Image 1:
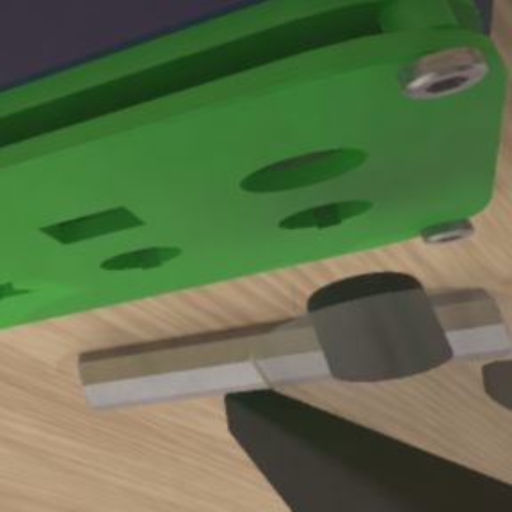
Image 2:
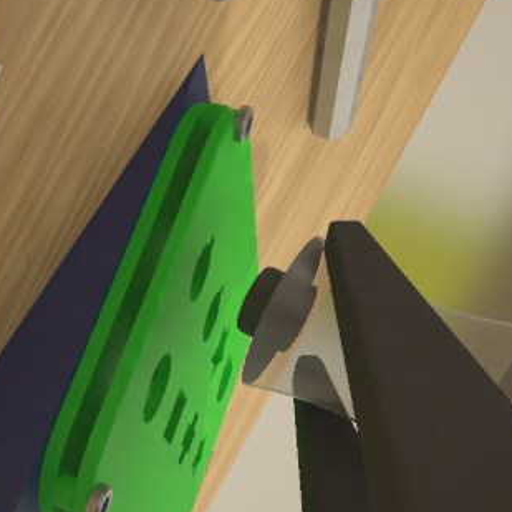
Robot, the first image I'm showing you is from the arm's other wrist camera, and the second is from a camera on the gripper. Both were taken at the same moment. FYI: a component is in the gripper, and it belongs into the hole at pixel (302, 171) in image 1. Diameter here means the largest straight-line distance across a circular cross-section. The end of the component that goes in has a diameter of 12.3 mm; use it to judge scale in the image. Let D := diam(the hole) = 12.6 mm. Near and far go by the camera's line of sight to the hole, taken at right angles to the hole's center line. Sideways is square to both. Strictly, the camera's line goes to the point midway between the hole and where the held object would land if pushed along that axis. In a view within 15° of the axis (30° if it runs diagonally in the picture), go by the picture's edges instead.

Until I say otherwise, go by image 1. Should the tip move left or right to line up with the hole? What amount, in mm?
left, 1.1 mm
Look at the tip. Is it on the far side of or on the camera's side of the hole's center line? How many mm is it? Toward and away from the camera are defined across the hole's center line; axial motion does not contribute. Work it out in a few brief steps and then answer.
Image 1: tip at x=361, y=292, hole at x=302, y=171
Image 2: tip at x=253, y=298, hole at x=157, y=388
Let g be the gap along the axis, d the offset away from image 1's camera, and s the offset to the right in image 1
s ≈ 1.1 mm
In image 1 it looks 15.2 mm out along the axis: 0.97 g + 0.26 d = 15.2
In image 2 it looks -19.8 mm across the axis (down is positive): -0.98 d - 0.21 s = -19.8
Solving: g = 10.3 mm, d = 20.0 mm
=> far side, 20.0 mm
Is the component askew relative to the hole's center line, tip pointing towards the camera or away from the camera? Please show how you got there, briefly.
If it were straight, the component would be seen about 81° from end-on
It's seen about 70° from end-on
Its rear end leans 81 - 70 = 11° towards the camera, so its tip points away from the camera
=> away
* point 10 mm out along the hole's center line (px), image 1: x=337, y=262
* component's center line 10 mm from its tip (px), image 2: x=307, y=323
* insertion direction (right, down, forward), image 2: [-0.90, -0.27, 0.33]
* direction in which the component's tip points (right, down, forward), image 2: [-0.81, -0.43, 0.40]
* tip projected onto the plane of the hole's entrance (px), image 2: x=196, y=282
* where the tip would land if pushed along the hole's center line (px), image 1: x=329, y=209
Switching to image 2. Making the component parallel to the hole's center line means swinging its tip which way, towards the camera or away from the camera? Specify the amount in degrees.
towards, 5 deg
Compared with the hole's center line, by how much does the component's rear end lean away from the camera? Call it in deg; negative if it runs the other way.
-5
